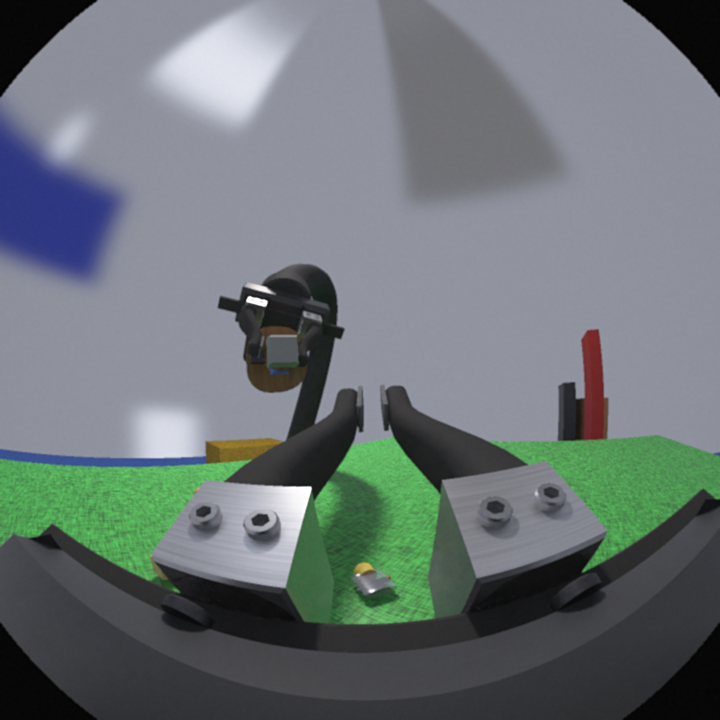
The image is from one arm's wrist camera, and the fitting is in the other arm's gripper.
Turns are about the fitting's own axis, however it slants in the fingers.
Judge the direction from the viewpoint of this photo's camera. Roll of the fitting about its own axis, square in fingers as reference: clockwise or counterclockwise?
Counterclockwise
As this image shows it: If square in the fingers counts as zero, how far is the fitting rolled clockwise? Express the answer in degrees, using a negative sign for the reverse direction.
-14.6
